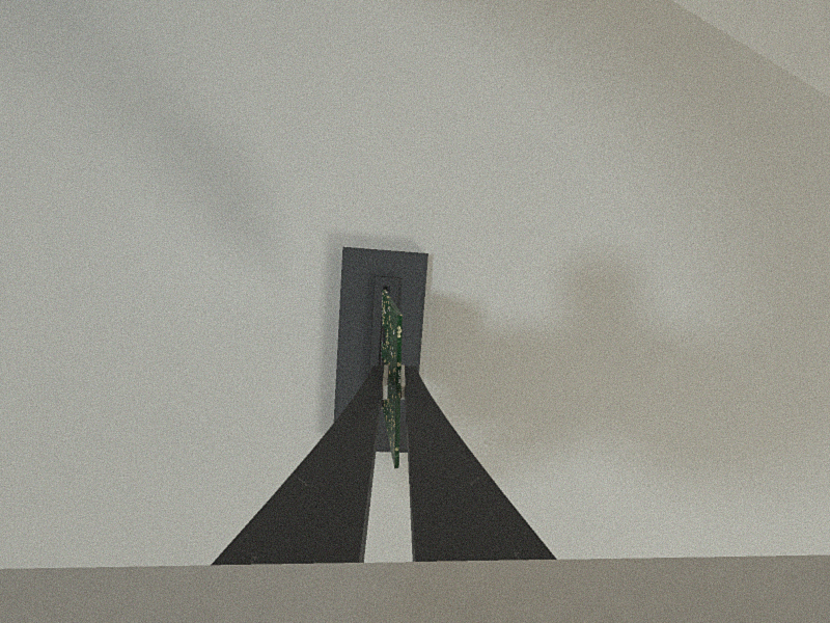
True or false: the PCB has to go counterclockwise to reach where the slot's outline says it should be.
False.
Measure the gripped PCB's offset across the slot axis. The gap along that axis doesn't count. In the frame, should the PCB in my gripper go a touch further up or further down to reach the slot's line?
down
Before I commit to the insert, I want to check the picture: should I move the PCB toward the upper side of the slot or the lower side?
Move it toward the lower side in the picture.
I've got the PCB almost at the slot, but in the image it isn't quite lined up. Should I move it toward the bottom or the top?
bottom
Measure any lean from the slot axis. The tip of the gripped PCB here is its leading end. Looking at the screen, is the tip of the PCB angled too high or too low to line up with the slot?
Too high
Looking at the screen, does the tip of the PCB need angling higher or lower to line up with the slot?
Lower
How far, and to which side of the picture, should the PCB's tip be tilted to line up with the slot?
5.7° to the right
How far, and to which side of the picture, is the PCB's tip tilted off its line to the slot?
5.7° to the left
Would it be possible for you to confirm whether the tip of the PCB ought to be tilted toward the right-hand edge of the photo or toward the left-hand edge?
It ought to be tilted toward the right-hand edge.
